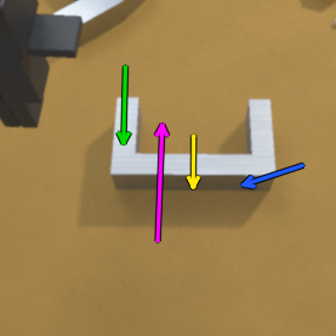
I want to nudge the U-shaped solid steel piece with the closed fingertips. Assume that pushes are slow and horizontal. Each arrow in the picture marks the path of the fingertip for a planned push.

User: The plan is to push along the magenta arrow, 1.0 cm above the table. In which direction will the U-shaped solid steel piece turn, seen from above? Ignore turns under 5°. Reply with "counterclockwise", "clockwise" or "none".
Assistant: clockwise
